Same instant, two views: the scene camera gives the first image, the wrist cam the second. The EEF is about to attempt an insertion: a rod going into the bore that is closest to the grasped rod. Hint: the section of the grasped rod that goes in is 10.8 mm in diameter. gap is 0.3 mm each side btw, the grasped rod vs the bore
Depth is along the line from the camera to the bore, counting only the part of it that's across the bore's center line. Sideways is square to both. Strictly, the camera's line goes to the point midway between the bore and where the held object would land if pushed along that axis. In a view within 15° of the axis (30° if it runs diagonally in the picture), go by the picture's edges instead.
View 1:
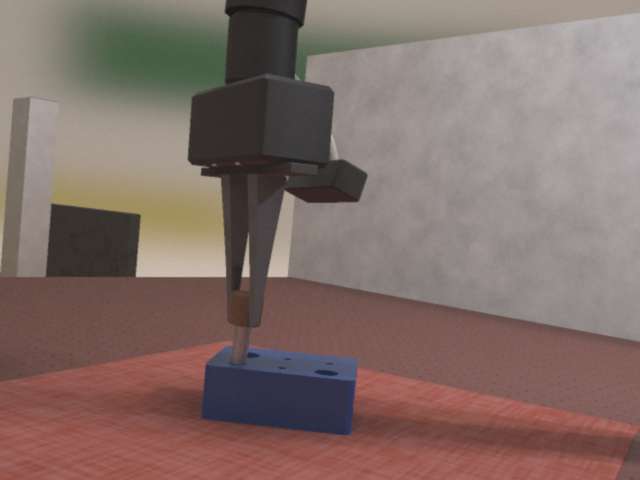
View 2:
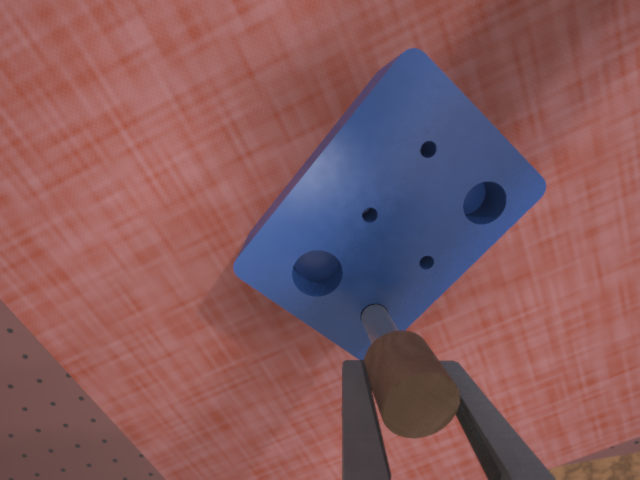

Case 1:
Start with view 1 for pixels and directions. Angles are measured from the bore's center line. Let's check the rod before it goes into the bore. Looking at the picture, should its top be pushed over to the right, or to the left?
Left

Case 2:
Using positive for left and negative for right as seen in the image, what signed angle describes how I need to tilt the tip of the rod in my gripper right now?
-3°

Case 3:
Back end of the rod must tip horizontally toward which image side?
Left

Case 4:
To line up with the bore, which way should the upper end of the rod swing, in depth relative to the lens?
Away from the lens

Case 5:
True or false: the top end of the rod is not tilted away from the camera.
True

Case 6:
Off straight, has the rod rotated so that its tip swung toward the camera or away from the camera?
Away from the camera
